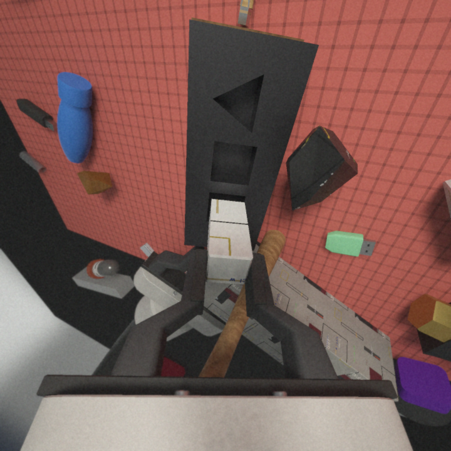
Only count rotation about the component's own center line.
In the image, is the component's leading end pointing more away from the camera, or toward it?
Away
